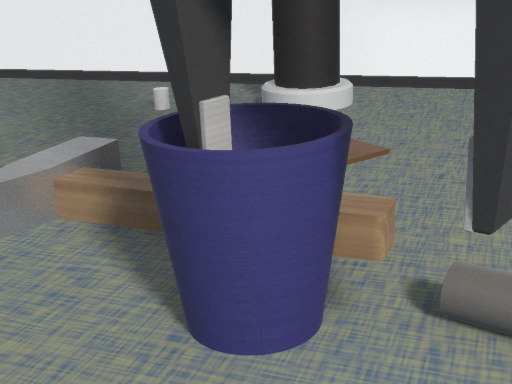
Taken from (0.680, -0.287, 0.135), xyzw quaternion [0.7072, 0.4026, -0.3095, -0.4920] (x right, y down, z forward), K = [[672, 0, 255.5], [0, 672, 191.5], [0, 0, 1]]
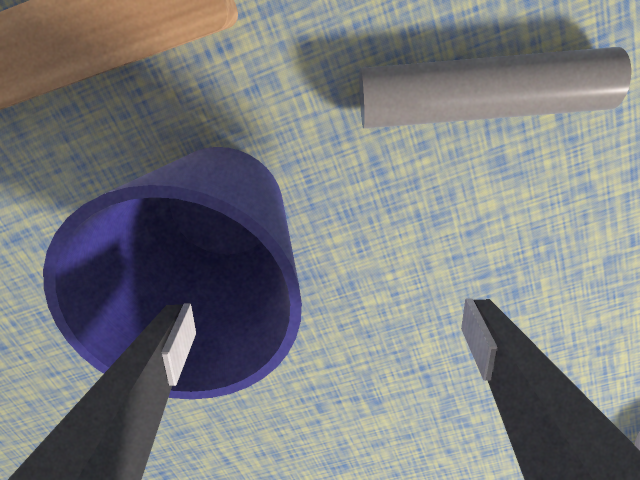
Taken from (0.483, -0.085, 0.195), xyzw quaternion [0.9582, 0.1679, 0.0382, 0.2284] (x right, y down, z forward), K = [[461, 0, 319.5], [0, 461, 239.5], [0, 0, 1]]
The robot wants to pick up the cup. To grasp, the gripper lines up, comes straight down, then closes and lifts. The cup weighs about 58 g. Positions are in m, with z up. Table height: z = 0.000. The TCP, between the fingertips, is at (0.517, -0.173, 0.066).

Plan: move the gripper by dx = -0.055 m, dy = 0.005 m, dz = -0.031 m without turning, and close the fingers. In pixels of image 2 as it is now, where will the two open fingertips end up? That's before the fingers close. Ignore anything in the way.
(73, 219) and (315, 214)

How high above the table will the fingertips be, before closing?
0.036 m

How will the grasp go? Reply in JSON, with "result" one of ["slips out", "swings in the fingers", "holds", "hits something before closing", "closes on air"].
{"result": "holds"}

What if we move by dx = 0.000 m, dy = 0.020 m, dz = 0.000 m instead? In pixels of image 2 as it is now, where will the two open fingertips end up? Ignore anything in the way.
(207, 272) and (491, 266)

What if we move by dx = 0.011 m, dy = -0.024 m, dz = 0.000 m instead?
(209, 376) and (459, 372)
